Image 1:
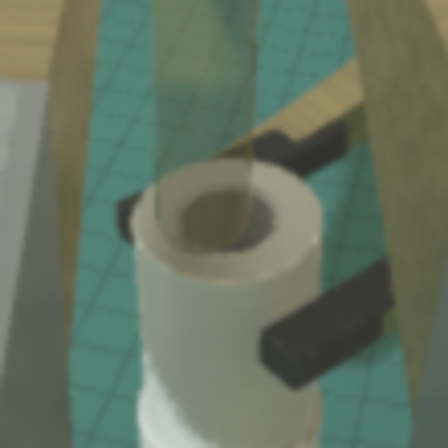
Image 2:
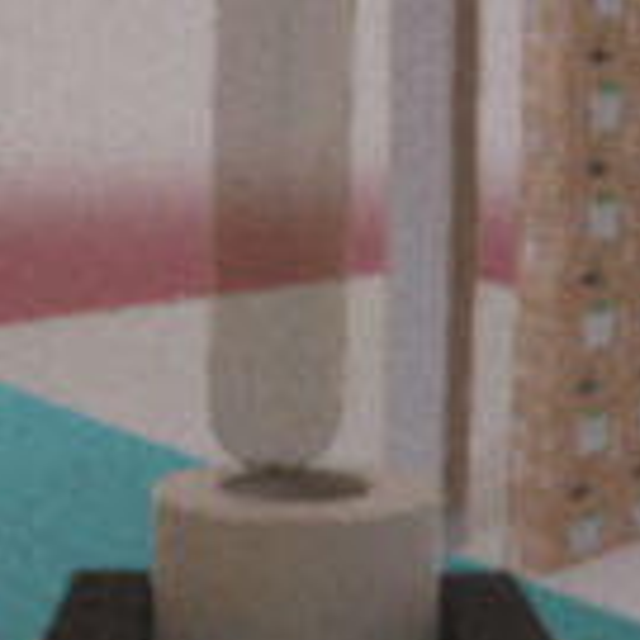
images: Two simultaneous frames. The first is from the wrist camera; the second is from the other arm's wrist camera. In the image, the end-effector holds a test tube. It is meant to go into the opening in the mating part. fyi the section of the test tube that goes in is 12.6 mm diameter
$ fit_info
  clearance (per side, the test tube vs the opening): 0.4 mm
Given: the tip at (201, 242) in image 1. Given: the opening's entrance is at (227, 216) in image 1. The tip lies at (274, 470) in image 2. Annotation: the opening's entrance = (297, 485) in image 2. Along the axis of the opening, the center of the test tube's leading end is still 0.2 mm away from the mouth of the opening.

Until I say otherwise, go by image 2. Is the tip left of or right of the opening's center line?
Left
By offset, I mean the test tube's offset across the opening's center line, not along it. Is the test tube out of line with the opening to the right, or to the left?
left
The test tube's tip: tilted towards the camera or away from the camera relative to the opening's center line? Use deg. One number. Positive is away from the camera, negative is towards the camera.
4
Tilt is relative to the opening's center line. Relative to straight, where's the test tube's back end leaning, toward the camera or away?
It's leaning toward the camera.
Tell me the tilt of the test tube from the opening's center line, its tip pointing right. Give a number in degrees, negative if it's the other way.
-1
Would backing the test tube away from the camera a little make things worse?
Yes
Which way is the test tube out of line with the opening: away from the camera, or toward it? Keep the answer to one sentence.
It is out of line away from the camera.
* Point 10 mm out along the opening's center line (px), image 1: (226, 165)
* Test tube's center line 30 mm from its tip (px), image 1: (204, 67)
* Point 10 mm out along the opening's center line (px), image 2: (297, 375)
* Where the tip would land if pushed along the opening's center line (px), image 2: (274, 472)
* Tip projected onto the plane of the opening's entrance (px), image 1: (201, 243)
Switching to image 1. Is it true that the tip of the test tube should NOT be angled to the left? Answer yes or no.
yes
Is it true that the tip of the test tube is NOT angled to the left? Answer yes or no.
no
